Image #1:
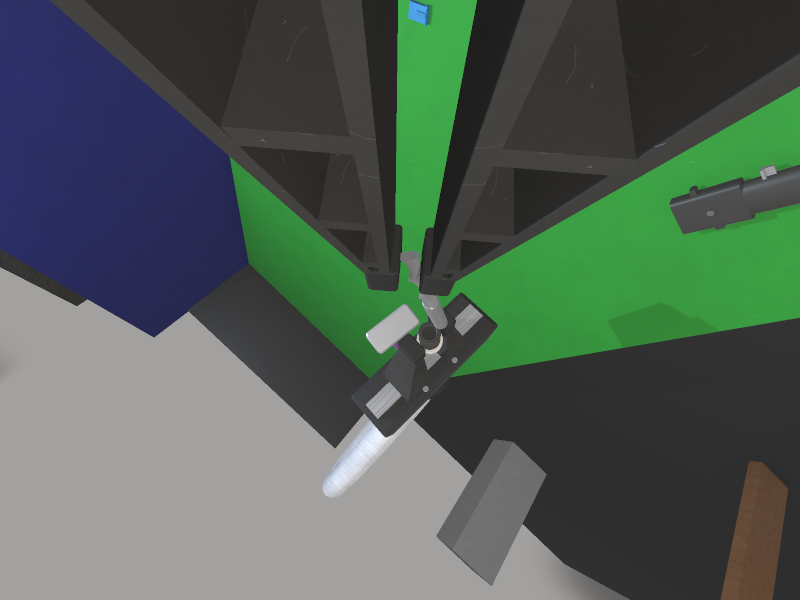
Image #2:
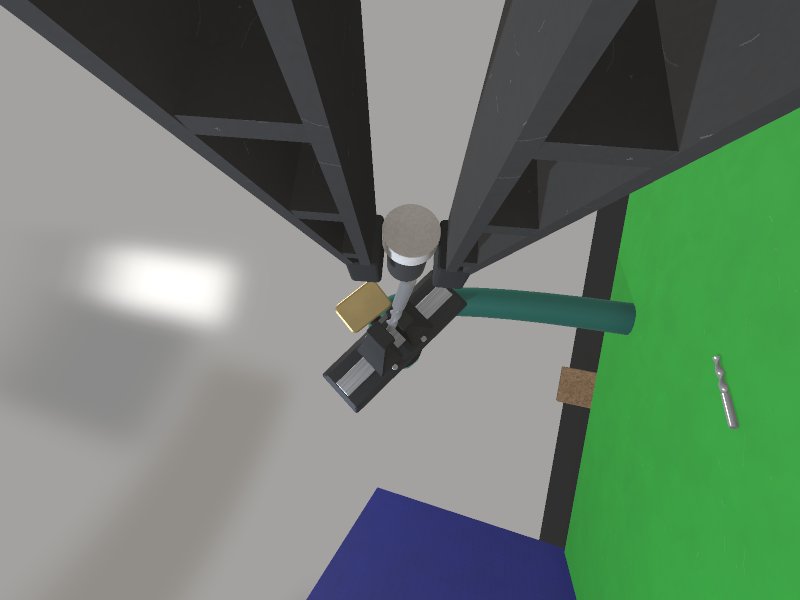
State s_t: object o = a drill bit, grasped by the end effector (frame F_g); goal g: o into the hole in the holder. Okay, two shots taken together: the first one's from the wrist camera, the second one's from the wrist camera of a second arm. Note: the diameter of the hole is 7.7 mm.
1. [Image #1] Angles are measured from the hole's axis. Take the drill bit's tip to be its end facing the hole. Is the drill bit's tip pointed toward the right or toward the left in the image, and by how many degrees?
Toward the right, 9°
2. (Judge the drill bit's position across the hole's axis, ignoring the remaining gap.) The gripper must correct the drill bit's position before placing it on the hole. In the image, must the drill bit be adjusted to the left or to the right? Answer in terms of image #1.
To the left
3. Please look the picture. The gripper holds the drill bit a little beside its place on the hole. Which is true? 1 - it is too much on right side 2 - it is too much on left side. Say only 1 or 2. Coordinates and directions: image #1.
1
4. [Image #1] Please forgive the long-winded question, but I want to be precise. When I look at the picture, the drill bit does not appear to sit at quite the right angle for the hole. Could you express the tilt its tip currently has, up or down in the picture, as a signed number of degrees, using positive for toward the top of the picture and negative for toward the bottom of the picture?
-2°
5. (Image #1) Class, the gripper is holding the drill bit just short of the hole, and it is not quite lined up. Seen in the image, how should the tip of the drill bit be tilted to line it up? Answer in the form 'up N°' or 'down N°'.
up 2°
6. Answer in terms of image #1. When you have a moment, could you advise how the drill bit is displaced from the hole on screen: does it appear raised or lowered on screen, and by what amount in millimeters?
Lowered, 1.6 mm
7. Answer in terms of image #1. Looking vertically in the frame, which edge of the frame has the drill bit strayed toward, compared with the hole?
The bottom edge
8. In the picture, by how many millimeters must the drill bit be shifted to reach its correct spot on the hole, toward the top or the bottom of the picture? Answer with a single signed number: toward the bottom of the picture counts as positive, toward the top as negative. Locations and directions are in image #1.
-1.6 mm
